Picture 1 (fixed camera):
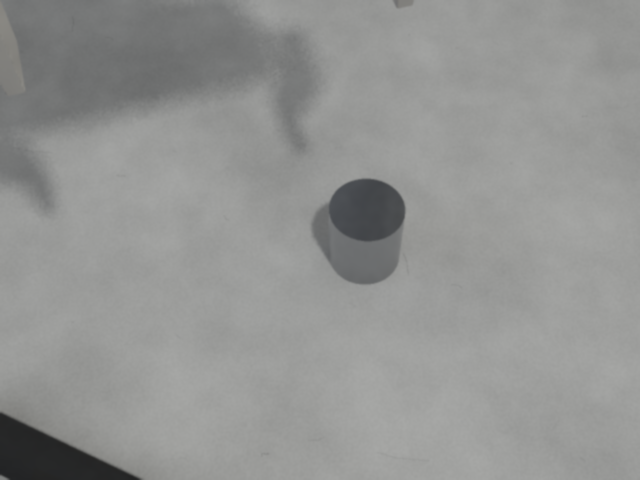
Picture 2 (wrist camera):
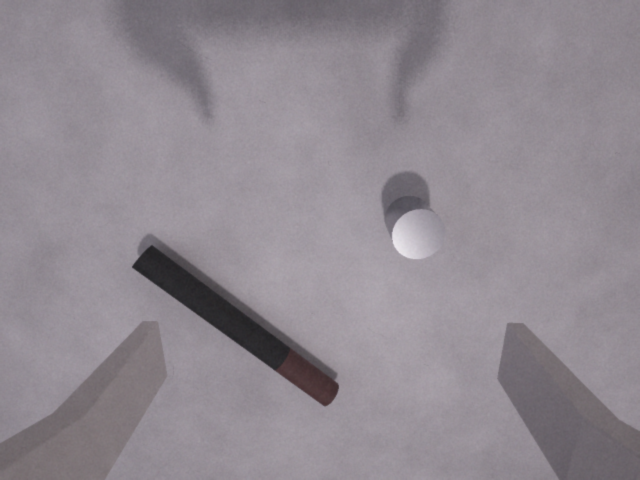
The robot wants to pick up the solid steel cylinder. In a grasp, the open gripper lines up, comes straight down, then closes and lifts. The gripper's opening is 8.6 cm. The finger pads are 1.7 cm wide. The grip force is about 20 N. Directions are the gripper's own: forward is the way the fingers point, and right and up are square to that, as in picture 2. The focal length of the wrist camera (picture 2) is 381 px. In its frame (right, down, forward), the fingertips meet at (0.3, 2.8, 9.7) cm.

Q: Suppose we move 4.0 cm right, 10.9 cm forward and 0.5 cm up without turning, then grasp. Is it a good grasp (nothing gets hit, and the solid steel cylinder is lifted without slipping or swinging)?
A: Yes.

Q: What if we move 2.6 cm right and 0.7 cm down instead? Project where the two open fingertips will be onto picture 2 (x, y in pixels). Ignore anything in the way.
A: (267, 374) and (602, 377)

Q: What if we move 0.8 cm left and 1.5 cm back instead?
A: (101, 389) and (494, 393)

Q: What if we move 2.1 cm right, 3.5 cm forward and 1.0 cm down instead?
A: (266, 313) and (514, 314)
